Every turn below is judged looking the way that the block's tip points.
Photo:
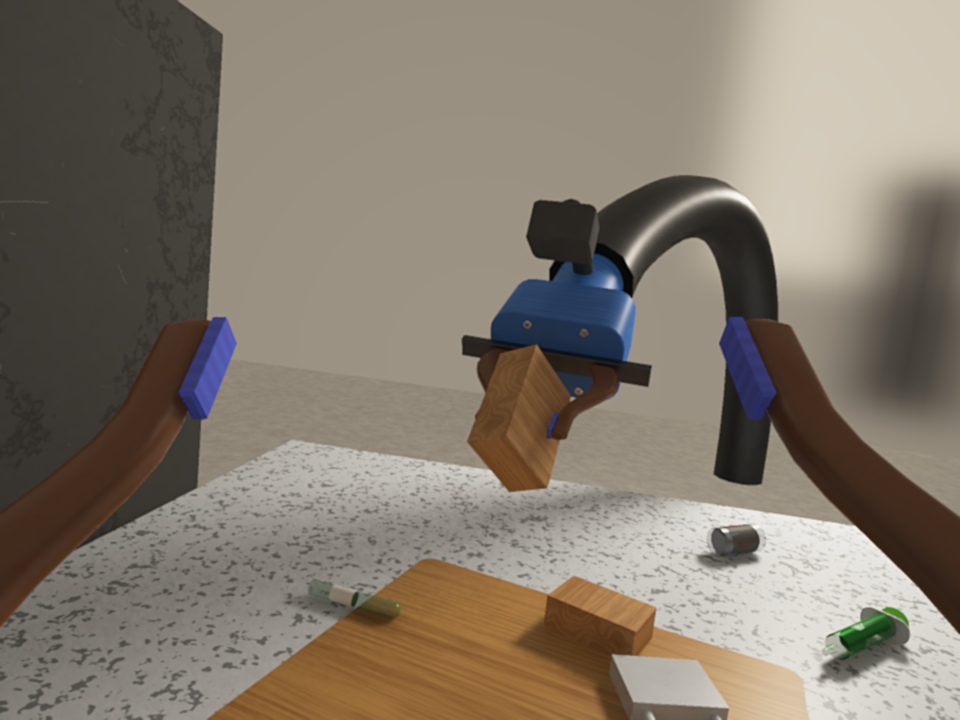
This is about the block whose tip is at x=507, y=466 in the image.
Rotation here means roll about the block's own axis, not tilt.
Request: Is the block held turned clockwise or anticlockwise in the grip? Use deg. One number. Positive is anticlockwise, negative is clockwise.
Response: -27
